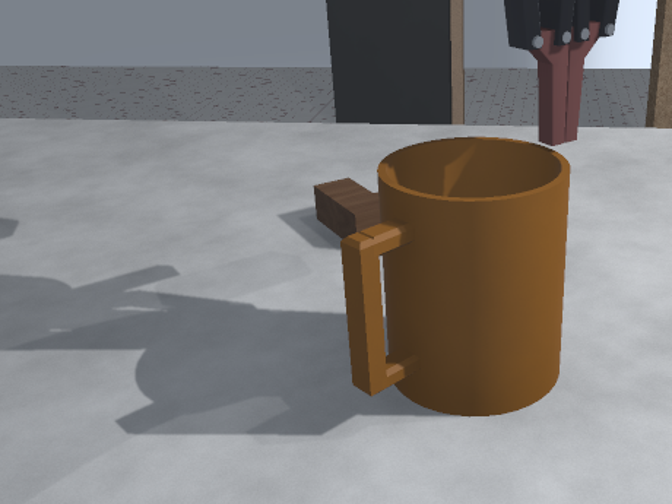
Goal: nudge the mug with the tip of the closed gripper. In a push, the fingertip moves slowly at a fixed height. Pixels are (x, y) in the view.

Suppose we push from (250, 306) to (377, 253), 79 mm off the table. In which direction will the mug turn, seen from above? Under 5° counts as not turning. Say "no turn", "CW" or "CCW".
no turn
